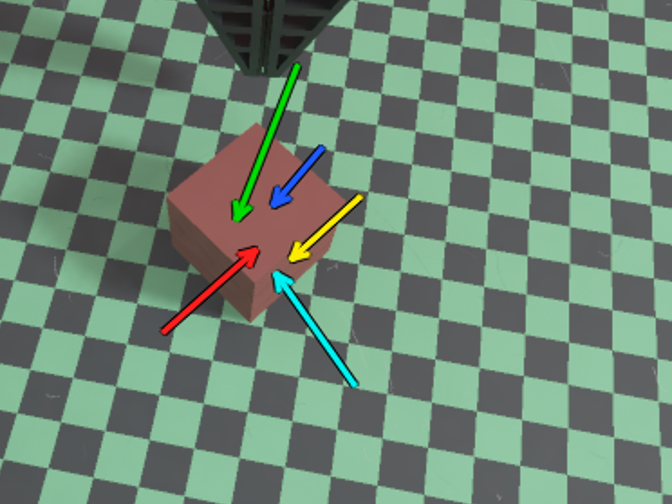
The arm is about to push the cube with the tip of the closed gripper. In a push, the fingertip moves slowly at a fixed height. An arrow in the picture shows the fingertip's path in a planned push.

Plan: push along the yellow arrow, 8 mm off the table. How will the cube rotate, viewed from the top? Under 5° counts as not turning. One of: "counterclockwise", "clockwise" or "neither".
clockwise
